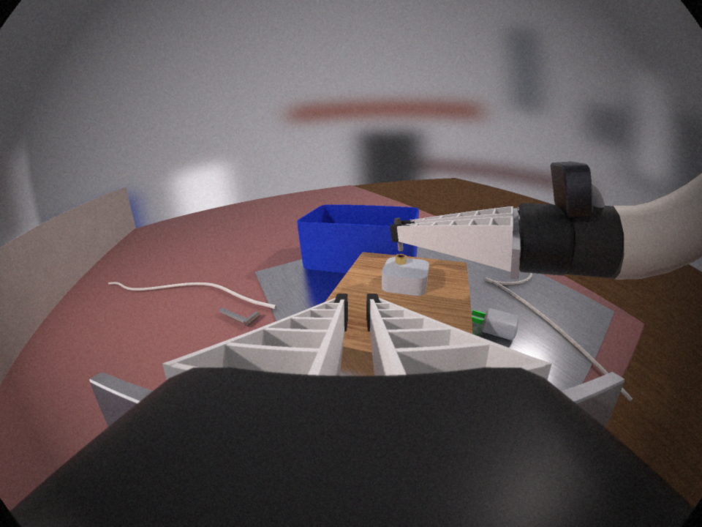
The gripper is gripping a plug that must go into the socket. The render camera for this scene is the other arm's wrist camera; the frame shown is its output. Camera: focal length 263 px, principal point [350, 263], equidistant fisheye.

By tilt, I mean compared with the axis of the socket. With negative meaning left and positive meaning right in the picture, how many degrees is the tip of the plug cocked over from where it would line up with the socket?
7°
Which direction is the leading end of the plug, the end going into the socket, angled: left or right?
right
